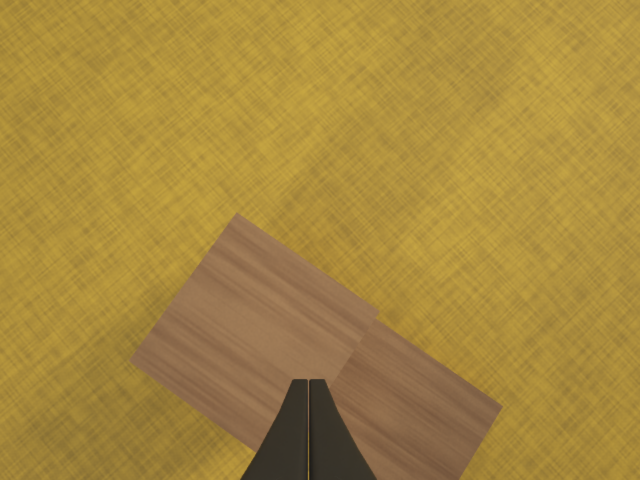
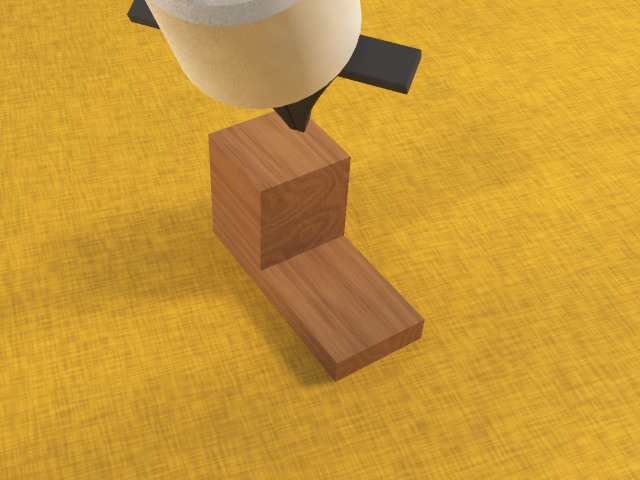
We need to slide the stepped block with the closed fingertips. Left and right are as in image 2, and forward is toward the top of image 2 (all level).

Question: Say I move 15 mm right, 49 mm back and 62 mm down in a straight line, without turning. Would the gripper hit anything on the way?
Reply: No.
